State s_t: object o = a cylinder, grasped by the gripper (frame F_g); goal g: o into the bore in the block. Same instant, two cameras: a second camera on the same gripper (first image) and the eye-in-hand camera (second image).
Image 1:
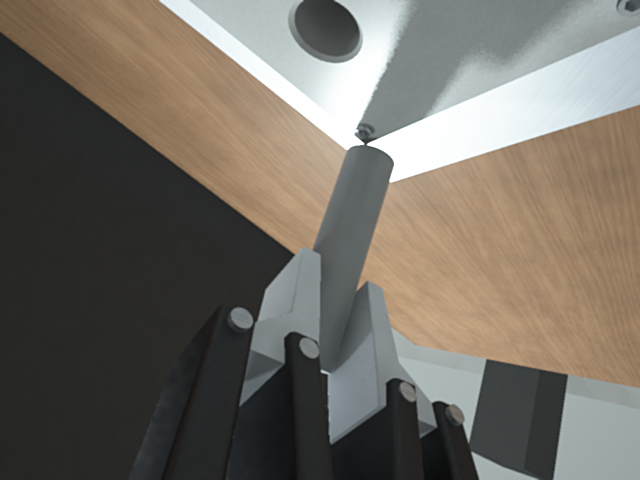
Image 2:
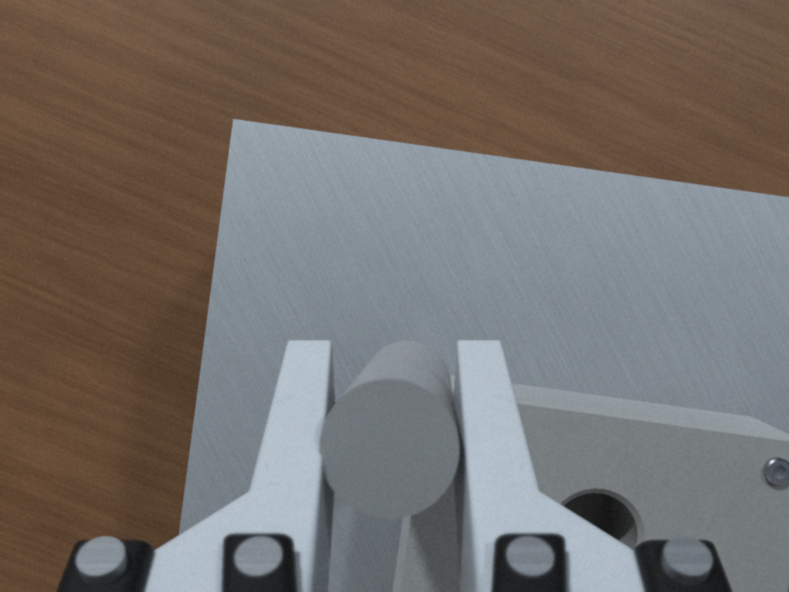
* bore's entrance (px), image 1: (325, 31)
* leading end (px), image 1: (370, 159)
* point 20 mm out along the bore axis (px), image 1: (293, 98)
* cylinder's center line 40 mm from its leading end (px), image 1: (331, 279)
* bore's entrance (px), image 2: (595, 537)
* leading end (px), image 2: (407, 384)
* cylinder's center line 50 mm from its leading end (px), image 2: (394, 428)
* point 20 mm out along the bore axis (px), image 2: (621, 575)
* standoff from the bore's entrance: 2 mm
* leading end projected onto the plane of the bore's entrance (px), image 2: (407, 382)
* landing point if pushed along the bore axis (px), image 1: (372, 153)
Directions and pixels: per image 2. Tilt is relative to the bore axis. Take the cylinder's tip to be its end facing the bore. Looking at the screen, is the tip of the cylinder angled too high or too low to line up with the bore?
Too low
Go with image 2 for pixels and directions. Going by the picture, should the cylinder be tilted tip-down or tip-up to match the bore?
tip-up
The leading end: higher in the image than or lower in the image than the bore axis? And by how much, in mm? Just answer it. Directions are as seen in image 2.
higher, 28 mm
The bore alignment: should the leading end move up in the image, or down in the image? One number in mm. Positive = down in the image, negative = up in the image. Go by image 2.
28
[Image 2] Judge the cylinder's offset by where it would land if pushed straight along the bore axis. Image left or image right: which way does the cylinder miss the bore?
Image left
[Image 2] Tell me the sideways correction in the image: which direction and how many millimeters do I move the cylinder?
Right, 34 mm
